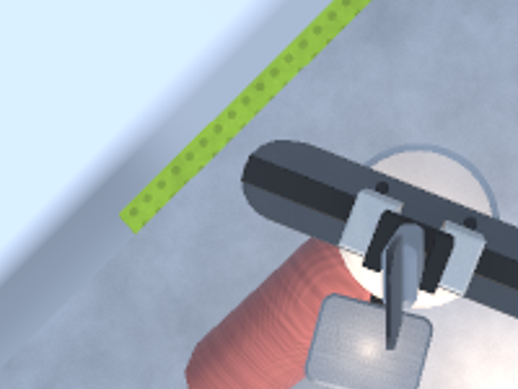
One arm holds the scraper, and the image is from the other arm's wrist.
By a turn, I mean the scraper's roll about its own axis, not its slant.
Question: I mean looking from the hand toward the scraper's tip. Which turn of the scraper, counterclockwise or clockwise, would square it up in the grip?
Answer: Counterclockwise

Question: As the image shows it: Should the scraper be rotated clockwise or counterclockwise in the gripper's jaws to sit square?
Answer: Clockwise

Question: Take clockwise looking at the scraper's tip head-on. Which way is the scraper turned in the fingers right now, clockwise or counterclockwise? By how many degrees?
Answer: Counterclockwise, 22°

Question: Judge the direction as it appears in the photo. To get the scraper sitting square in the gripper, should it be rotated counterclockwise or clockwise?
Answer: Clockwise
